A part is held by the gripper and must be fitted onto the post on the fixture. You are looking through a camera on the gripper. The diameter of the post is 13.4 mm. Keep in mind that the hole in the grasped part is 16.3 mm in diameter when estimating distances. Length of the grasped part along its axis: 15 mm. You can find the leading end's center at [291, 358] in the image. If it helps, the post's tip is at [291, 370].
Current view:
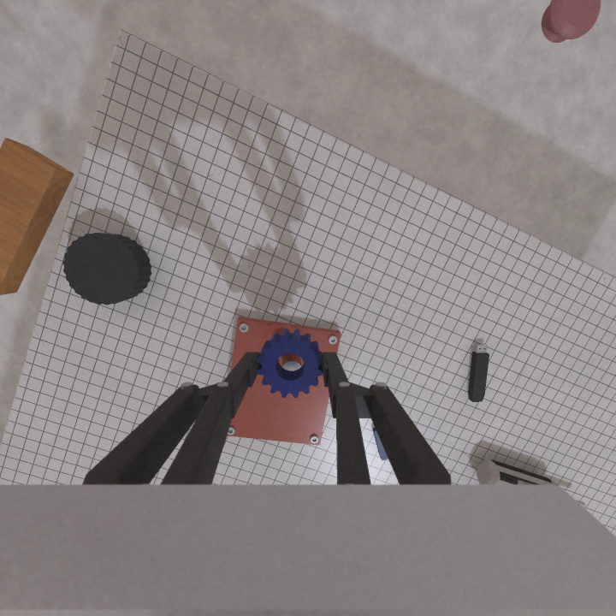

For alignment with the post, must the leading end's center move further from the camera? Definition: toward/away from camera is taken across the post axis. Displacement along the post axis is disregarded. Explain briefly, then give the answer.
Leading end at [291, 358], post at [291, 370]
Gap along the axis ≈ 14.7 mm
Pushed straight on, it lands at [291, 350]
Its miss has a component of 20.1 px nearer to the camera
Scale that way ≈ 1.43 px/mm
Offset = 20.1 / 1.43 = 14.1 mm
So: yes

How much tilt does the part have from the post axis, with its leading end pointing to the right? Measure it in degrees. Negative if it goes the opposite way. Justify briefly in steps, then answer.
Leading end at [291, 358]
10 mm back along its center line: [290, 363]
If it were straight, that would be at [291, 364]
The difference has a component of 1.2 px to the left
At about 1.74 px/mm, that's 1.2 / 1.74 = 0.7 mm
Its tail end leans asin(0.7 / 10) = 4° that way, so its leading end points to the right
So: 4
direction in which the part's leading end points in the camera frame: [0.00, -0.16, 0.99]
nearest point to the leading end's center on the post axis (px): [292, 379]
